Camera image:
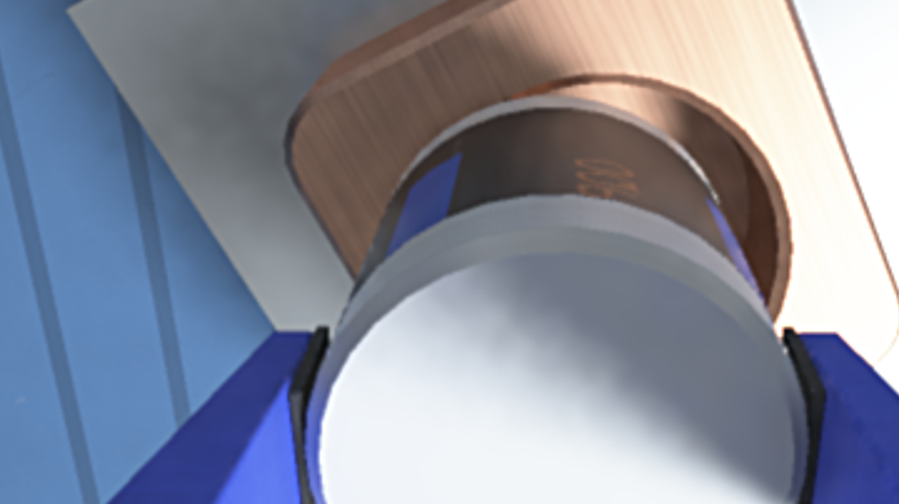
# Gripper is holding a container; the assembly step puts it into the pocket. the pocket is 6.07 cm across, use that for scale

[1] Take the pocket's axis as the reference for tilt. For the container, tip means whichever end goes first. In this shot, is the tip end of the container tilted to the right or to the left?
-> It's tilted to the right.
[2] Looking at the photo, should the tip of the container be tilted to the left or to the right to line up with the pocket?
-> To the left.
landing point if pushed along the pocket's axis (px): (552, 263)
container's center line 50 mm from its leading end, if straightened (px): (570, 409)
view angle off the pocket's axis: 21.4°
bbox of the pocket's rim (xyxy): [419, 86, 781, 427]
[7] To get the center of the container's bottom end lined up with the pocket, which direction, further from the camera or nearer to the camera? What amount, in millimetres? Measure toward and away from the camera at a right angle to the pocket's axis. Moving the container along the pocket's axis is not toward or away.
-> further, 2.5 mm
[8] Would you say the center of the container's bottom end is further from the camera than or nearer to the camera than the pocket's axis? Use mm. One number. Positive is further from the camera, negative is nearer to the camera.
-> -2.5
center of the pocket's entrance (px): (600, 269)
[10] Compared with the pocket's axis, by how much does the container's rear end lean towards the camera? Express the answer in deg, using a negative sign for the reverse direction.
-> -0.7
